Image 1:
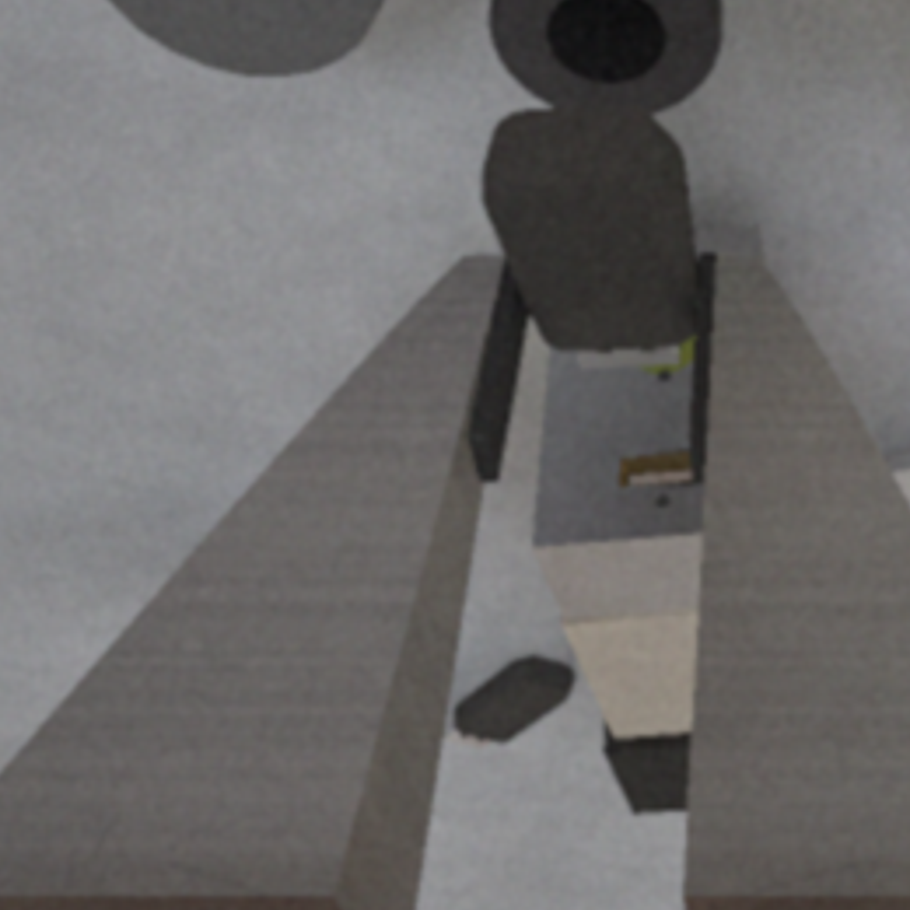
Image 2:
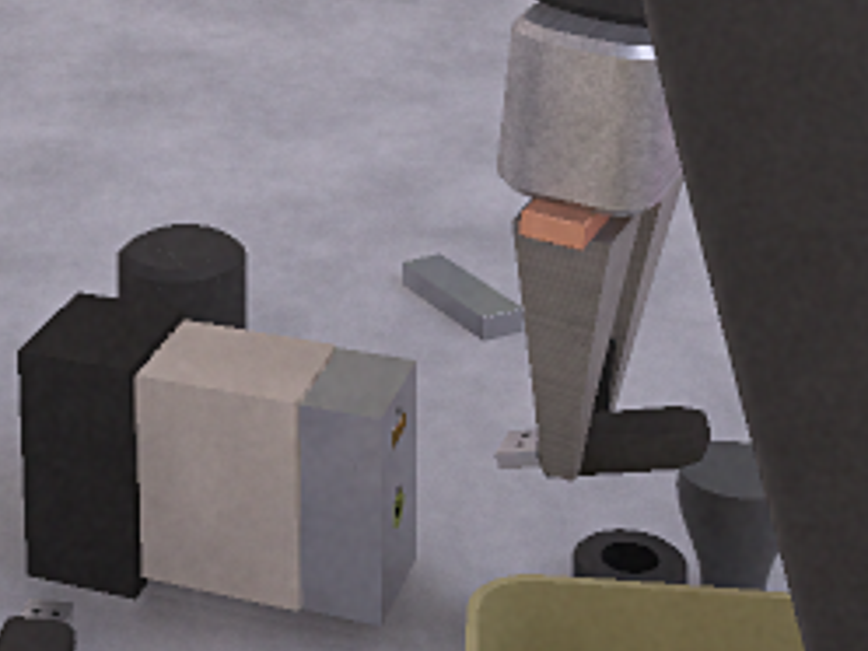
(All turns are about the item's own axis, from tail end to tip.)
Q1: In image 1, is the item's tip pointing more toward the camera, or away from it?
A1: away
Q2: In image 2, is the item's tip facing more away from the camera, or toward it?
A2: away
